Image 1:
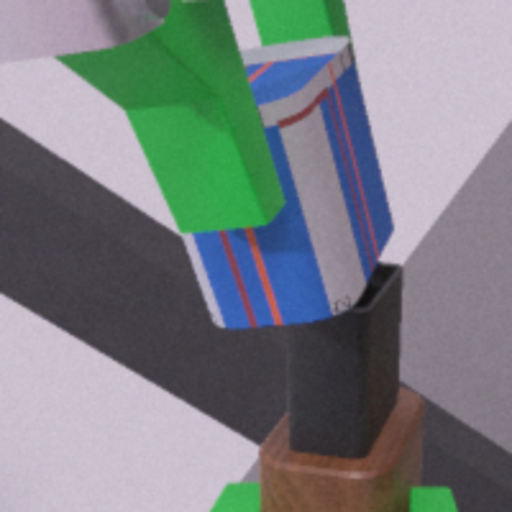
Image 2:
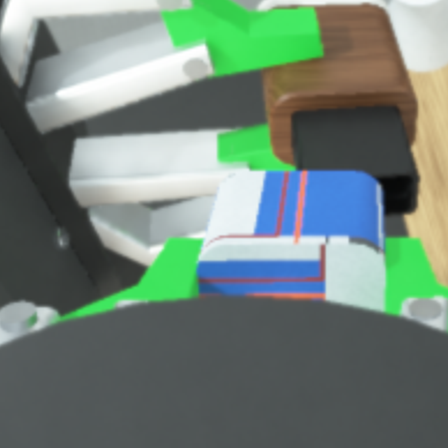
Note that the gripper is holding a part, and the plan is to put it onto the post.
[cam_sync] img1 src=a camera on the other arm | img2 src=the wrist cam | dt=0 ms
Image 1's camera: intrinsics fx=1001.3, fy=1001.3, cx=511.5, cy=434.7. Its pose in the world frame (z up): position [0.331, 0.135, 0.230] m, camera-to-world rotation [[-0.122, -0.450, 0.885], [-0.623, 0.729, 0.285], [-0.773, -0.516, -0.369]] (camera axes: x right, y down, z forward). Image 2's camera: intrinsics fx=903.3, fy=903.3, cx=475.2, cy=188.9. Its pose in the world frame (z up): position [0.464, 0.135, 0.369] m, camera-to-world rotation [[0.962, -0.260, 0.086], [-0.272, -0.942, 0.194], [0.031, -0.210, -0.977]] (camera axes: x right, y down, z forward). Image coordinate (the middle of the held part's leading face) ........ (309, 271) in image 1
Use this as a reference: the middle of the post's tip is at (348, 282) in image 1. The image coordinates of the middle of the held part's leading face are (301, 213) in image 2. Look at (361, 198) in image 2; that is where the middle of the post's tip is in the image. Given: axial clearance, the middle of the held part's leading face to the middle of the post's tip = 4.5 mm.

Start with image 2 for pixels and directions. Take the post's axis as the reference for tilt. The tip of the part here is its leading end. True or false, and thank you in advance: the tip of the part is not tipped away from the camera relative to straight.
False
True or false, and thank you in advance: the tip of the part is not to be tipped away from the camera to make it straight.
True
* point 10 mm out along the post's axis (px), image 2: (370, 237)
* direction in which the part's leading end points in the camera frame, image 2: [-0.11, -0.49, 0.87]
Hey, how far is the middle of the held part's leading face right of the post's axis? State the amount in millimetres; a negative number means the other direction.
-11
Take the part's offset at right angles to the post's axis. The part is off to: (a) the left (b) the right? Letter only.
a
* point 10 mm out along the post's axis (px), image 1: (349, 206)
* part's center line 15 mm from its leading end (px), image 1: (273, 148)
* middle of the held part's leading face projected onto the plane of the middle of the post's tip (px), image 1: (309, 307)
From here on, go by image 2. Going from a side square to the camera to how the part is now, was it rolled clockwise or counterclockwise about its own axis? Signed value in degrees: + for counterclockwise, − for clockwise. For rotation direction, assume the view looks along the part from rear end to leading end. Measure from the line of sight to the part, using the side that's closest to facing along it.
7
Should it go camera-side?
No.
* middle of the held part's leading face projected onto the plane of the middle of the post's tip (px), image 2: (298, 196)
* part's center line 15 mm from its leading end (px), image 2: (296, 262)
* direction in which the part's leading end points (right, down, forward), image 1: [0.16, 0.82, 0.55]
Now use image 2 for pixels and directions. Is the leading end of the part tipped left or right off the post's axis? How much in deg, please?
7° right
